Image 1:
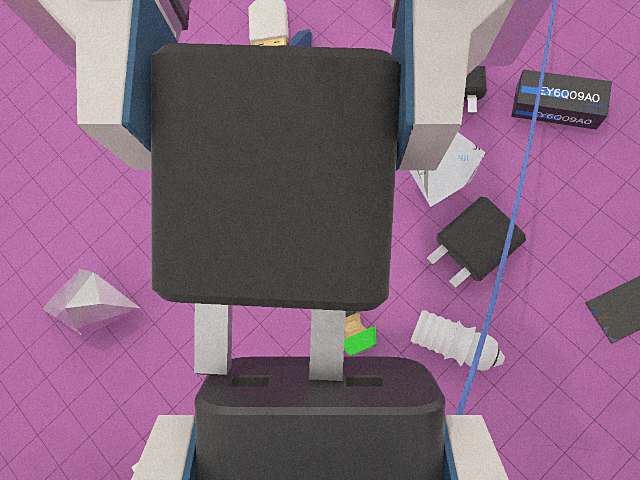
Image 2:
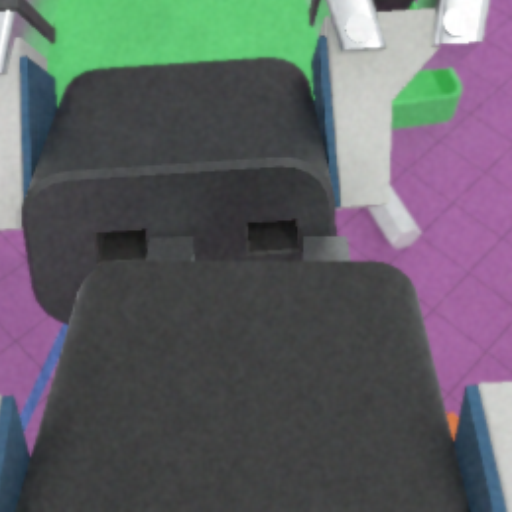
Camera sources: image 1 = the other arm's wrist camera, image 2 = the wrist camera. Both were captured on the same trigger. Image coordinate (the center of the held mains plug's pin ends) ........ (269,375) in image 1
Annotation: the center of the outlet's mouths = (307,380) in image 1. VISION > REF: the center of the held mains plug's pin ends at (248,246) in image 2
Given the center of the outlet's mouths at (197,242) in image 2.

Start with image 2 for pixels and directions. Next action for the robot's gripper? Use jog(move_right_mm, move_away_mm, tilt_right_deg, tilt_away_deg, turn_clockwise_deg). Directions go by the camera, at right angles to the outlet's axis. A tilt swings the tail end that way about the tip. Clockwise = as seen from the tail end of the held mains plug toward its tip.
jog(-7.4, -0.4, 2, 0, -3)
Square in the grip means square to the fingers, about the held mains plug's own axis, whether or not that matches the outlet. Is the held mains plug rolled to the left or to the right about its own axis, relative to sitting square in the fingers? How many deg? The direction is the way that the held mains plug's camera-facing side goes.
0°
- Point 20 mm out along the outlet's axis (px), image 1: (306,278)
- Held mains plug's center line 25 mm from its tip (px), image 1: (272,247)
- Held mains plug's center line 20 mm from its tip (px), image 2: (246,332)
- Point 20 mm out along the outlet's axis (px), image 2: (194,326)
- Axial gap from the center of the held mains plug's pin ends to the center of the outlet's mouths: 0.7 mm
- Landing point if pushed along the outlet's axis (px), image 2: (248,244)
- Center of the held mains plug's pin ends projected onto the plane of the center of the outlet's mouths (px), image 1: (269,378)
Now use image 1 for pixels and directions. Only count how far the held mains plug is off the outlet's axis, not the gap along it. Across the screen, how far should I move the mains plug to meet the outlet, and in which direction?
7.3 mm to the right
